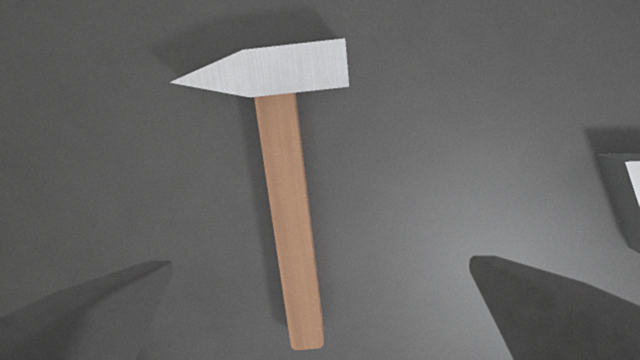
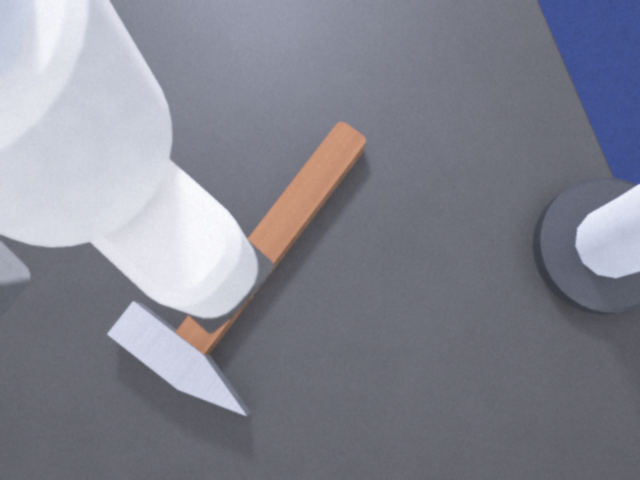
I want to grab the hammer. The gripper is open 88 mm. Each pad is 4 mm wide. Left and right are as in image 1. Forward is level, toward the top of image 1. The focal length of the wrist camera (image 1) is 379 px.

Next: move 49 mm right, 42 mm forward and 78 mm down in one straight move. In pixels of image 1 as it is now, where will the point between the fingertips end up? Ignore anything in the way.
(424, 105)

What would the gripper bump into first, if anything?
Nothing

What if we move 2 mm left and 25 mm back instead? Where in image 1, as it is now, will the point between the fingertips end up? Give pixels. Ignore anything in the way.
(315, 338)

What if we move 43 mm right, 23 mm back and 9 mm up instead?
(468, 352)

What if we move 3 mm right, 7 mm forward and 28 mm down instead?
(329, 210)
